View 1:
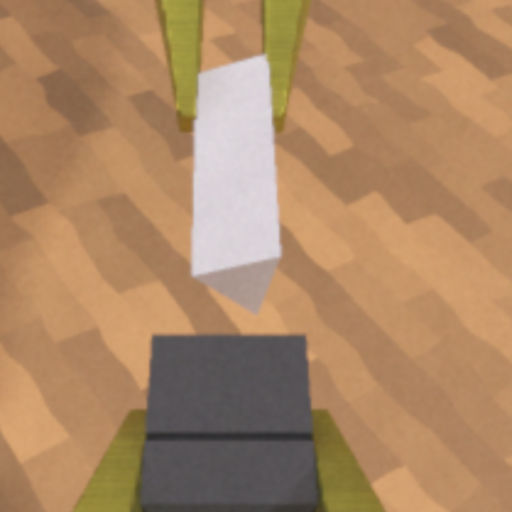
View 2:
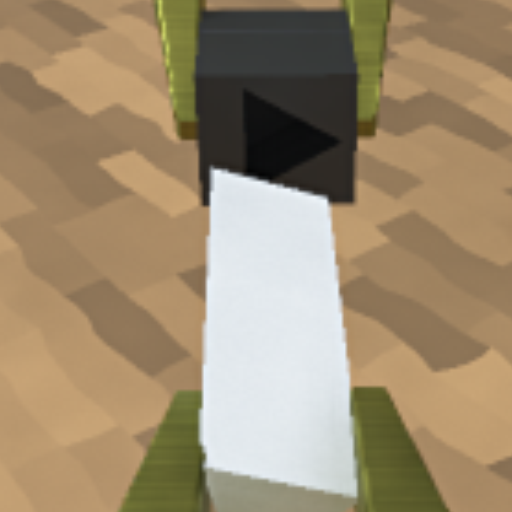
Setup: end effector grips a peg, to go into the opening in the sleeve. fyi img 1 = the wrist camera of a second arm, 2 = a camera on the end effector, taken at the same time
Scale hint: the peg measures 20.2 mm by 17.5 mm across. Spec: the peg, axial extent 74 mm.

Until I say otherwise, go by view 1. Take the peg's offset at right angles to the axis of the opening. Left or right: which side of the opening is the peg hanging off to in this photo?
right

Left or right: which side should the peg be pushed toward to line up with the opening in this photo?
left

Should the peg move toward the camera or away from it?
toward

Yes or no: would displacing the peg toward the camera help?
Yes
